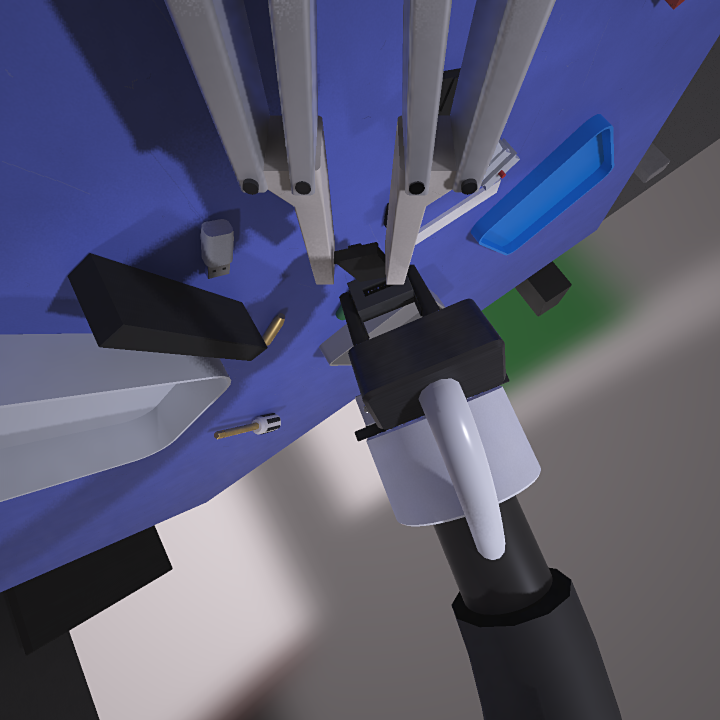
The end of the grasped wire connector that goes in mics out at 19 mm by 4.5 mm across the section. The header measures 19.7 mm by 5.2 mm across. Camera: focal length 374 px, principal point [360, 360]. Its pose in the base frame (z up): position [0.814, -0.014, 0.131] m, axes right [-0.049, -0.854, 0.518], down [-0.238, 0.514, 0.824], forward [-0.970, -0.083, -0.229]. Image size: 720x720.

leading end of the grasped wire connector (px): [377, 274]
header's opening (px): [379, 286]
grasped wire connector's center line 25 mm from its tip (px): [357, 255]
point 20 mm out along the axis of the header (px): [375, 272]
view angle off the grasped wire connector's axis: 27.8 deg
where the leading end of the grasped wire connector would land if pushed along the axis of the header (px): [382, 294]
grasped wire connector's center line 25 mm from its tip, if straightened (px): [371, 251]
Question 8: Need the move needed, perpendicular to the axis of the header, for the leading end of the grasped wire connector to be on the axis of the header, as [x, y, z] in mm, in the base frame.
[0.2, -0.9, -5.1]
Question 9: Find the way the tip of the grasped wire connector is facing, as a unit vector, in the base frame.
[-0.93, -0.35, 0.08]
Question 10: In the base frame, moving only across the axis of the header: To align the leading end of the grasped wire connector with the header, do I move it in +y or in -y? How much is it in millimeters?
-y, 1 mm
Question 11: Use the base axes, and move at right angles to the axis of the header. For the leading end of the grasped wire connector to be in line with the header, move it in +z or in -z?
-z
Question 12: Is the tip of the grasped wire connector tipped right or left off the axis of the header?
right
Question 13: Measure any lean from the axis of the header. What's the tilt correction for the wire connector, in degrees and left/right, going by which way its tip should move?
14.4° left
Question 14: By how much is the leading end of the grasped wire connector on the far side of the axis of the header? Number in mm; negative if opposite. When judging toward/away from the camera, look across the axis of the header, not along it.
-5
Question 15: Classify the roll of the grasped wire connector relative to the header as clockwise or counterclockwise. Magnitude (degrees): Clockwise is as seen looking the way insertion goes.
clockwise, 18.2 deg
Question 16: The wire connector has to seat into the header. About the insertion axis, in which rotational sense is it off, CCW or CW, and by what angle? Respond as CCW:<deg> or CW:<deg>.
CW:18.2
